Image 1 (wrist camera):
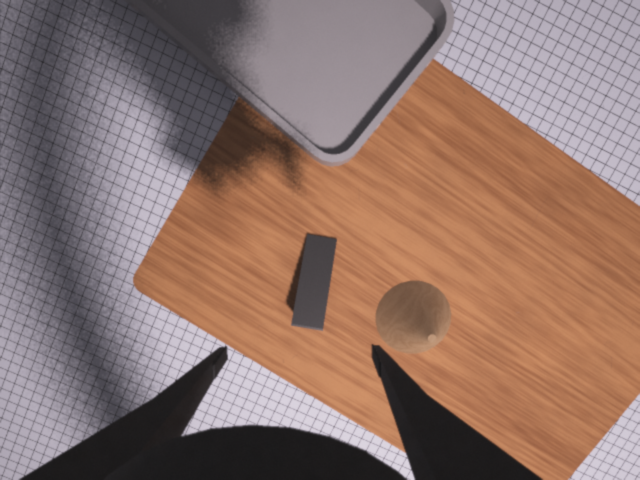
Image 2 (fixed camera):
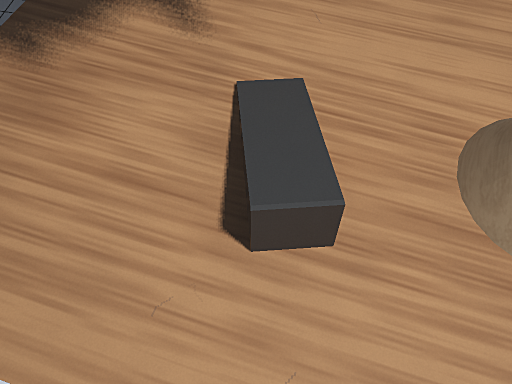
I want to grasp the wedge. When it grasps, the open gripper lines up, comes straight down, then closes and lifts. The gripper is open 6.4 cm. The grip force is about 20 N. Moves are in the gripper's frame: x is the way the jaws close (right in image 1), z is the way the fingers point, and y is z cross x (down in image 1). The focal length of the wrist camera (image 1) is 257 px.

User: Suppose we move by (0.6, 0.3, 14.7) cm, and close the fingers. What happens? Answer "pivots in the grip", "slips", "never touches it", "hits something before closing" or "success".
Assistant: success

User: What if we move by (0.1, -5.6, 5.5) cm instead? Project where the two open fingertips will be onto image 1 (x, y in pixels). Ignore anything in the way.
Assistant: (256, 222) and (356, 220)

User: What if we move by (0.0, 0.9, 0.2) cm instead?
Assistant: (229, 368) and (369, 366)

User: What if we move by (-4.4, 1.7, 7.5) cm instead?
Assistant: (205, 321) and (291, 319)

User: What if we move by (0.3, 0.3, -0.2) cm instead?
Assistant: (232, 362) and (378, 360)

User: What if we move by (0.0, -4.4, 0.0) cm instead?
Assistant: (222, 254) and (372, 252)

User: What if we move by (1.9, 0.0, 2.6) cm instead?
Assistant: (280, 326) and (396, 324)

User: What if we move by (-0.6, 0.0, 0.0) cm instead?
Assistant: (214, 352) and (357, 350)

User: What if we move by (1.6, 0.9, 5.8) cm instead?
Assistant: (283, 318) and (377, 317)
